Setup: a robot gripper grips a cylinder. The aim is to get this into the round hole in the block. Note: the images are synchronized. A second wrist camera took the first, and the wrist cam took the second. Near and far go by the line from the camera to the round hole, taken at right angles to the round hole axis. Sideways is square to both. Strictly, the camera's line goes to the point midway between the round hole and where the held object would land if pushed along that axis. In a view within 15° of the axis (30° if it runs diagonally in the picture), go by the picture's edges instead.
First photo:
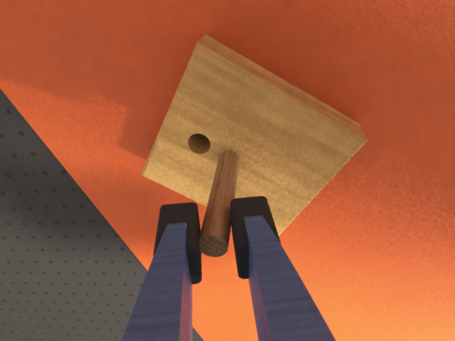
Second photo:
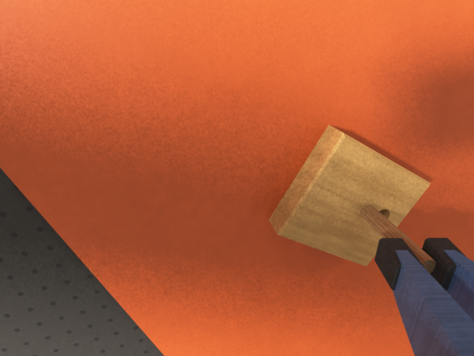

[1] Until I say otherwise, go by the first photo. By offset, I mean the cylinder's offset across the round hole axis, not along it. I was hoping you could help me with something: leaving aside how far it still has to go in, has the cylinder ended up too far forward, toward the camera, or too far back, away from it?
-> back
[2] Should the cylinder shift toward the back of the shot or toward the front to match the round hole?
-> Toward the front
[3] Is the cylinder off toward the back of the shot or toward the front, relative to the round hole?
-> Toward the back
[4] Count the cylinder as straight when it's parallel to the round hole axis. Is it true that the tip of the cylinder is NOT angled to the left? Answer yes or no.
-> no
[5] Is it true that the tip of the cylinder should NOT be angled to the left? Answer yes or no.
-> yes
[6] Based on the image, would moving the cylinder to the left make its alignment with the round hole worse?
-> No
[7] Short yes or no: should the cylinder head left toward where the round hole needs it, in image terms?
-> Yes
